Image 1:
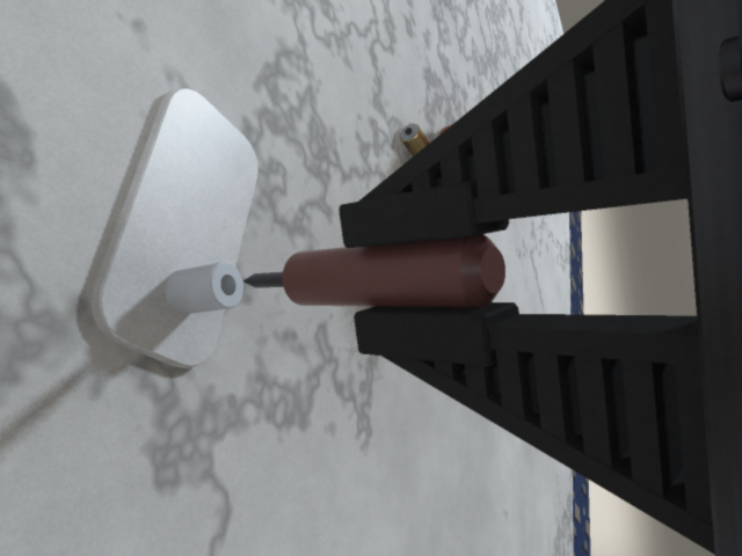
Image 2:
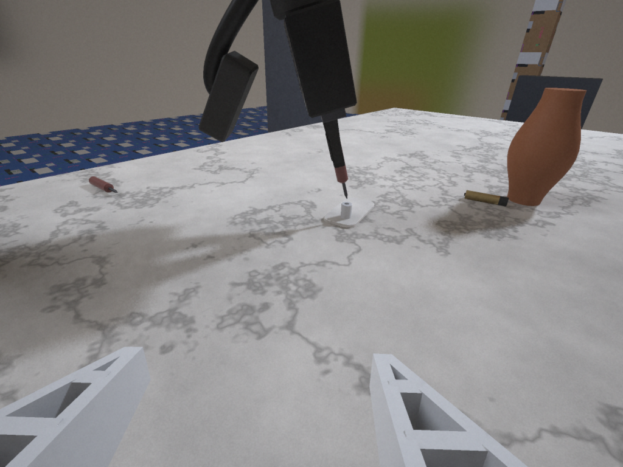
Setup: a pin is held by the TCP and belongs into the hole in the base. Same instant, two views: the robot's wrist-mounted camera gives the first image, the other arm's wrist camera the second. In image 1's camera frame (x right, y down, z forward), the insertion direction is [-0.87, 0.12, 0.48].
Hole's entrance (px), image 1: (228, 284)
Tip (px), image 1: (244, 281)
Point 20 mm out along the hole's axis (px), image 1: (300, 273)
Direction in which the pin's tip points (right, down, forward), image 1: [-0.72, 0.03, 0.70]
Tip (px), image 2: (346, 199)
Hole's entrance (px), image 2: (346, 203)
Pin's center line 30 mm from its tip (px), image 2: (340, 171)
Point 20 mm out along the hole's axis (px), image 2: (348, 184)
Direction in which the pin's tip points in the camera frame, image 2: [0.25, 0.81, 0.53]
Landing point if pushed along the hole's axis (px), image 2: (346, 203)
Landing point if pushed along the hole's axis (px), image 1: (227, 283)

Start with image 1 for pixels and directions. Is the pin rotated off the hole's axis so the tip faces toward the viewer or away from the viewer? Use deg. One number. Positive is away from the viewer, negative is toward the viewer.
16

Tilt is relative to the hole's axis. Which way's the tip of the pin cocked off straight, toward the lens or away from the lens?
Away

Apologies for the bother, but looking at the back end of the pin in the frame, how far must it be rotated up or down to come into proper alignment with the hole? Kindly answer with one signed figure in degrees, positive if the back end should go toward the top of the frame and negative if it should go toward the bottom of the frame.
+4°

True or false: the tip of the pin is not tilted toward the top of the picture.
False
